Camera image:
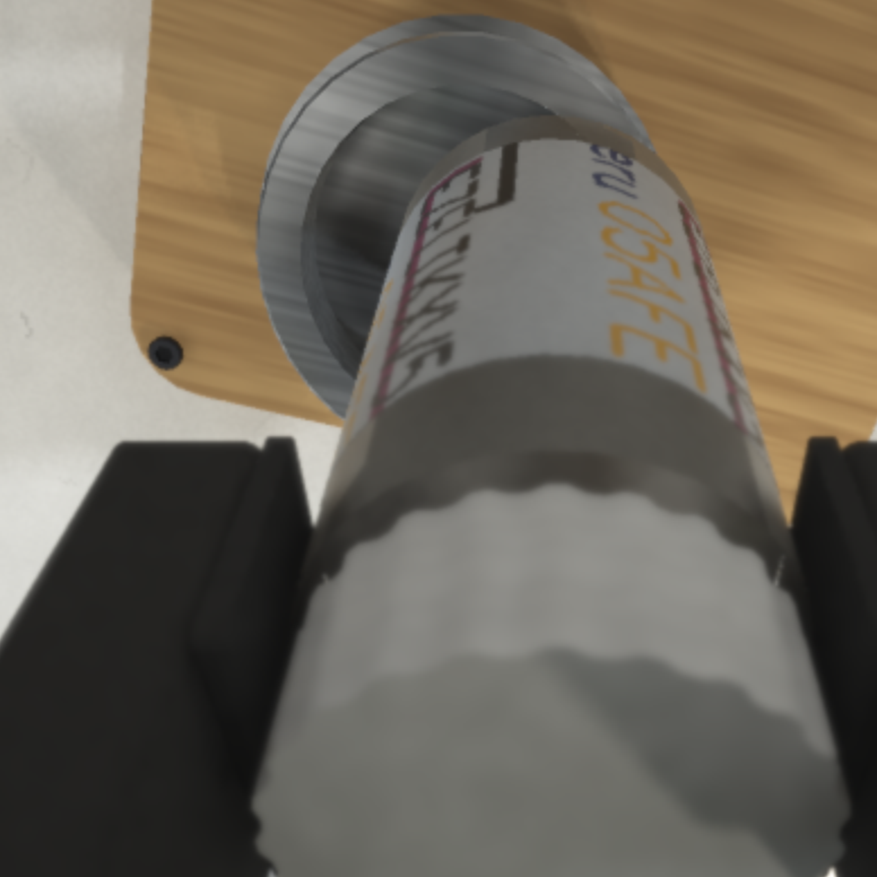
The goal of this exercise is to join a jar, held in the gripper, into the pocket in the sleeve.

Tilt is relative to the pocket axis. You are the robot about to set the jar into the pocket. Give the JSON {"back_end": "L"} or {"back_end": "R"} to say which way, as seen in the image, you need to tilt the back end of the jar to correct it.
{"back_end": "R"}
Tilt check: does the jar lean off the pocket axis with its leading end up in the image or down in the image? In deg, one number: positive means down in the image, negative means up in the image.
-14
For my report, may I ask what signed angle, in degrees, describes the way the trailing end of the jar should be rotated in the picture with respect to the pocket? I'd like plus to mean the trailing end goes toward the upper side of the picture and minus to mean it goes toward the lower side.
+14°
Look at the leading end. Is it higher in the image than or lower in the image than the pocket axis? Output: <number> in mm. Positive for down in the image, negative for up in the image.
-1
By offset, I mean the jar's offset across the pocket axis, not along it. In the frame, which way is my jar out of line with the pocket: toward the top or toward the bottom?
top
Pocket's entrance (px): (469, 271)
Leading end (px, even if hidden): (551, 270)
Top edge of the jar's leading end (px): (551, 130)
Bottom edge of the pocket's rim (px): (476, 428)
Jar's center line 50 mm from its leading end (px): (551, 563)
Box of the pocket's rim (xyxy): [300, 86, 633, 427]
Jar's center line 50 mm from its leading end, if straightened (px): (610, 415)
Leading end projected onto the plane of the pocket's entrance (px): (548, 262)
